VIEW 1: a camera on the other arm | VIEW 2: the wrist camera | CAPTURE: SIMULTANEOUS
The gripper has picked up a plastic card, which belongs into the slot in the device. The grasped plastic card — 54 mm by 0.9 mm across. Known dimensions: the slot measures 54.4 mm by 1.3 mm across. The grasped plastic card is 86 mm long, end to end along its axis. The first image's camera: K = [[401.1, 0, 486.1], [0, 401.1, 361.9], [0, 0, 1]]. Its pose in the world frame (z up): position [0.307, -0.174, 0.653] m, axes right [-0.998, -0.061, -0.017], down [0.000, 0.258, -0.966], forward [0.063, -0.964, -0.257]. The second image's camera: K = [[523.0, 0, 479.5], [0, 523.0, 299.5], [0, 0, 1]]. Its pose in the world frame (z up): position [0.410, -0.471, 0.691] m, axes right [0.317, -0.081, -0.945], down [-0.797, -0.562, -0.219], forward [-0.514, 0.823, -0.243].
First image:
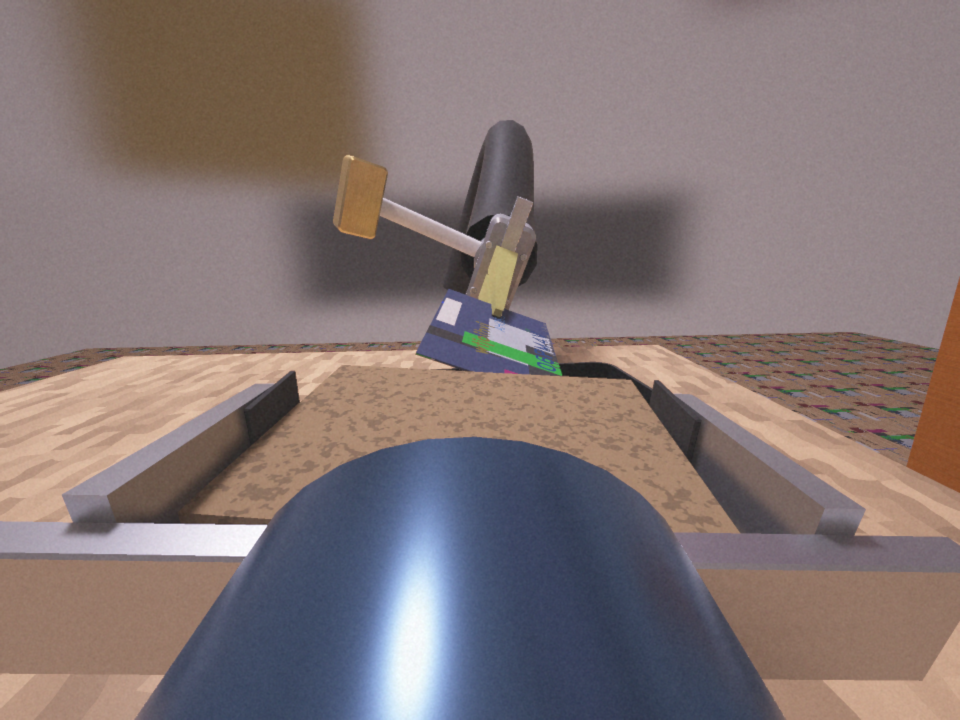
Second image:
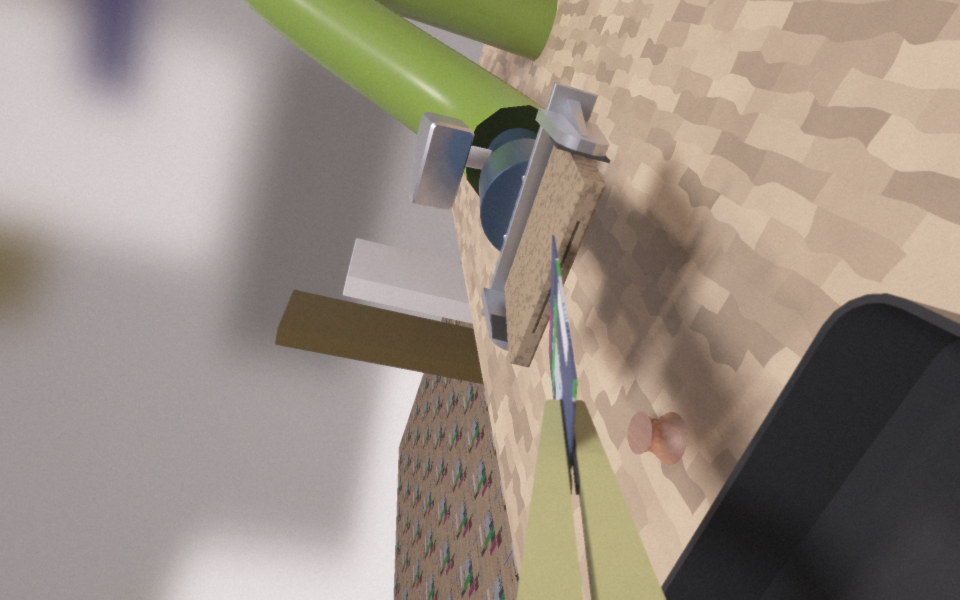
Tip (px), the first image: [494, 380]
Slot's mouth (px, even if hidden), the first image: [478, 384]
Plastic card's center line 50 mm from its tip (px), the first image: [496, 329]
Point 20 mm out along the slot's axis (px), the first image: [482, 362]
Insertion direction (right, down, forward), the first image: [-0.06, 0.35, -0.94]
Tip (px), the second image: [551, 297]
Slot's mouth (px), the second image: [554, 281]
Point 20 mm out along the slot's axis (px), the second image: [560, 308]
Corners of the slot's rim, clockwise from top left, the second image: [576, 223], [579, 224], [535, 332], [532, 331]
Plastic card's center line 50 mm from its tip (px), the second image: [560, 375]
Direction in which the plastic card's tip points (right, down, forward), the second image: [0.06, -0.50, 0.86]
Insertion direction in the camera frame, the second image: [0.01, -0.54, 0.84]
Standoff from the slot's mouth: 4.1 mm
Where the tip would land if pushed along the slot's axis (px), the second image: [550, 291]
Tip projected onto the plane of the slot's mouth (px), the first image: [494, 385]

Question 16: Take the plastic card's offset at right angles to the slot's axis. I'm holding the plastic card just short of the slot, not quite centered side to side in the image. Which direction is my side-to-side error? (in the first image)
Rightward.

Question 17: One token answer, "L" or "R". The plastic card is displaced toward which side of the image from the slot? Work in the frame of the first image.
R

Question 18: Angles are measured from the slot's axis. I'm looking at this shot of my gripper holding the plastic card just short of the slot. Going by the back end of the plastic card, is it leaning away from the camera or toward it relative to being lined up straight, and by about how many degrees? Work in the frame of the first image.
Toward the camera, 3°

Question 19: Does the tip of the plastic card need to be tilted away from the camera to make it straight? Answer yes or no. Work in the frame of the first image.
no

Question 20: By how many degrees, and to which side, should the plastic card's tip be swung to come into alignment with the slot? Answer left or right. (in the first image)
2 degrees, left

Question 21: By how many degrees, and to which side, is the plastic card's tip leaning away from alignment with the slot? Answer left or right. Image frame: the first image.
2 degrees, right

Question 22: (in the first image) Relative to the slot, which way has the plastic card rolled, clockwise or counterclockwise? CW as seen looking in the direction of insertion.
Counterclockwise

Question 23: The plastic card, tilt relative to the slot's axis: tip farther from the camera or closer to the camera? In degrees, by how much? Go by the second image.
Farther, 3 degrees
